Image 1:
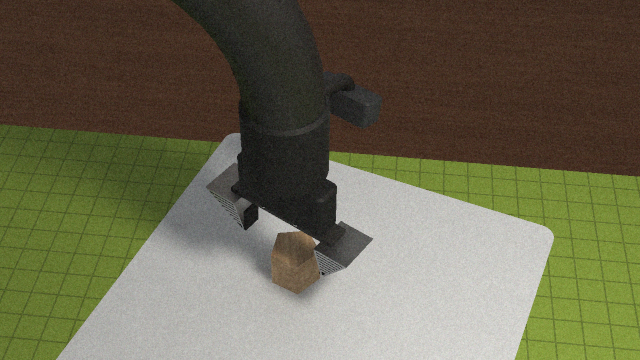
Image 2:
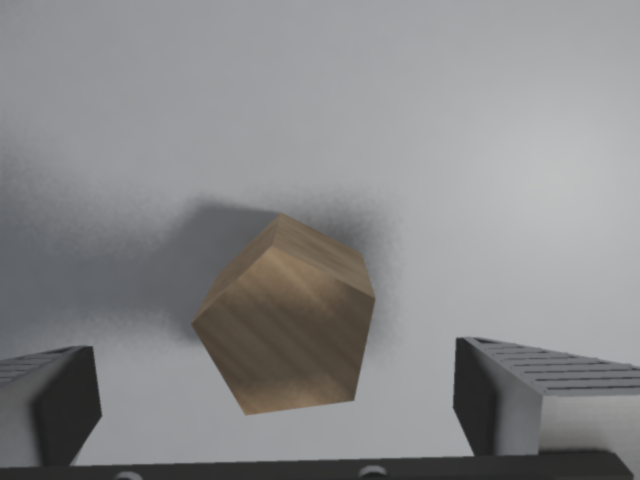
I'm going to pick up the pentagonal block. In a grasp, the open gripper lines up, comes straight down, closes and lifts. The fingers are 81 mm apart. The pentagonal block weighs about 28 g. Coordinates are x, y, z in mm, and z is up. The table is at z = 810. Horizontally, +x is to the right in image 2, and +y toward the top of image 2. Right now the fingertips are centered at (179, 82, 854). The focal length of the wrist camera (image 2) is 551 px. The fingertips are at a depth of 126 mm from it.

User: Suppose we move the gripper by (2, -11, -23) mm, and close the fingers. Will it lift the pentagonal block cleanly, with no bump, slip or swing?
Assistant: Yes

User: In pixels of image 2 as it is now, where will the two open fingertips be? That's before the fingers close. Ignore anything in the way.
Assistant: (140, 376) and (437, 369)

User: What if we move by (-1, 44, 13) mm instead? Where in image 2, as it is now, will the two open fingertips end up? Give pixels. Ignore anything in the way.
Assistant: (39, 202) and (478, 193)

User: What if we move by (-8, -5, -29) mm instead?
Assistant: (111, 347) and (400, 340)

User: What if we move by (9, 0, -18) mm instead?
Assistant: (159, 347) and (472, 339)

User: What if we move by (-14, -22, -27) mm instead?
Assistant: (93, 403) and (376, 397)

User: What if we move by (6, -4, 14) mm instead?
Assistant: (101, 435) and (496, 425)
